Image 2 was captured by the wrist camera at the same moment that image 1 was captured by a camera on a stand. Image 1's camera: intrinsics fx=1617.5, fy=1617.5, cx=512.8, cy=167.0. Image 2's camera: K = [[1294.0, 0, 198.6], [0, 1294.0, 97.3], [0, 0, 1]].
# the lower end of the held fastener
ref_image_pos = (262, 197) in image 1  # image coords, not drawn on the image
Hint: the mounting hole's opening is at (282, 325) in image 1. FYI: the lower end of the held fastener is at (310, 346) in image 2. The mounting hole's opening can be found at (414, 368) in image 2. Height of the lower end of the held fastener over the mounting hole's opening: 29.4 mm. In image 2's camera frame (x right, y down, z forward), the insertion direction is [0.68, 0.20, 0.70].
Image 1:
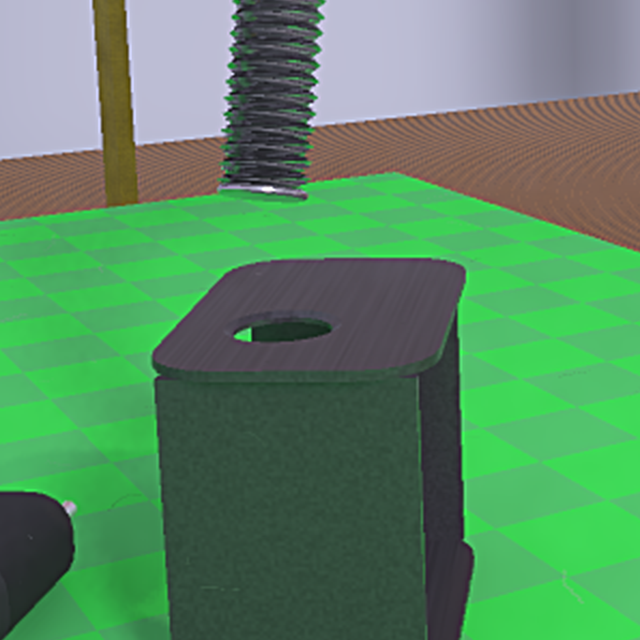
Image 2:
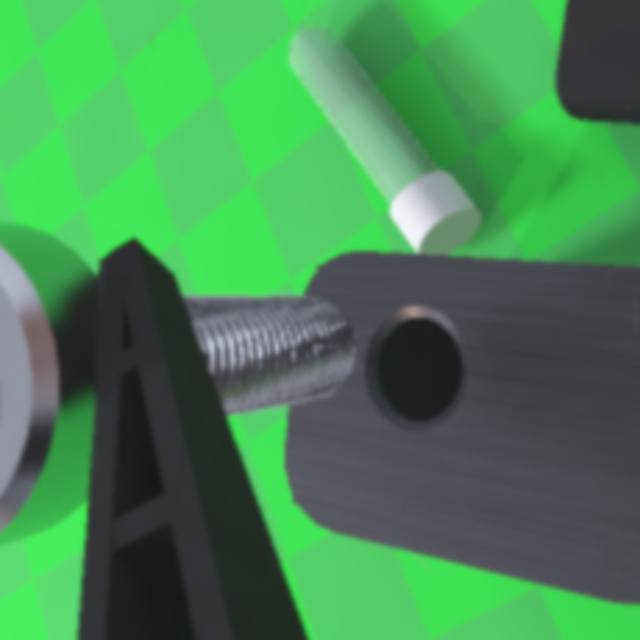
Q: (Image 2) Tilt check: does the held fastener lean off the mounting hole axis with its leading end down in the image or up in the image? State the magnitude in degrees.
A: 4° up
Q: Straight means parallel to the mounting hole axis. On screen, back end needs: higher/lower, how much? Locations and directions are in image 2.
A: Higher, 4°
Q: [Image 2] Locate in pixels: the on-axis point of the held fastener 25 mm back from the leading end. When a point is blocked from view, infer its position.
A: (259, 351)
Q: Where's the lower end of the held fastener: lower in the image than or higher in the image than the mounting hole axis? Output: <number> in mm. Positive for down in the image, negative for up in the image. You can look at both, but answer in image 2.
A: -2
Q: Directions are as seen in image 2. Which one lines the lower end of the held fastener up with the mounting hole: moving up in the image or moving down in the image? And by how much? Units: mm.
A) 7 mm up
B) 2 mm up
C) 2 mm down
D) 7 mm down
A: C
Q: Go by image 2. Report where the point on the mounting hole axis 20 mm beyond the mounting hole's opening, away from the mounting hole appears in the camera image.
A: (357, 362)
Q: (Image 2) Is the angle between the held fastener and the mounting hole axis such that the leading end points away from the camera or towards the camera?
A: away
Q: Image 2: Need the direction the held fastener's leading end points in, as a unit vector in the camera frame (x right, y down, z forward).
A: [0.44, 0.13, 0.89]
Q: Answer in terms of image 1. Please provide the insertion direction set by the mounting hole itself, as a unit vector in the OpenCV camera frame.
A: [0.02, 0.98, 0.18]
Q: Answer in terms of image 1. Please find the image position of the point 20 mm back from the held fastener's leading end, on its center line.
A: (270, 104)
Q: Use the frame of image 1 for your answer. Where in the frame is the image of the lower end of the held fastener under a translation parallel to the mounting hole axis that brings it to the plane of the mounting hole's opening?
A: (269, 331)
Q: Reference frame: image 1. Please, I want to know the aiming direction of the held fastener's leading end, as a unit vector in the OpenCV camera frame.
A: [-0.07, 0.99, -0.12]
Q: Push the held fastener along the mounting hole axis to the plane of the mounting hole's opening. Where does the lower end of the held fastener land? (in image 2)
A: (397, 356)
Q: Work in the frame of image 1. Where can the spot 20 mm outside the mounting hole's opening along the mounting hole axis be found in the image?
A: (278, 235)
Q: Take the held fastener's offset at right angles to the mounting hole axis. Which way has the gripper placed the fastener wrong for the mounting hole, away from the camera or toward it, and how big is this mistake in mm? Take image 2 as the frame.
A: Away from the camera, 4 mm.
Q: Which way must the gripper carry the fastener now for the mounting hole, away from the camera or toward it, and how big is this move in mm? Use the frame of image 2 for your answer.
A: Toward the camera, 4 mm.
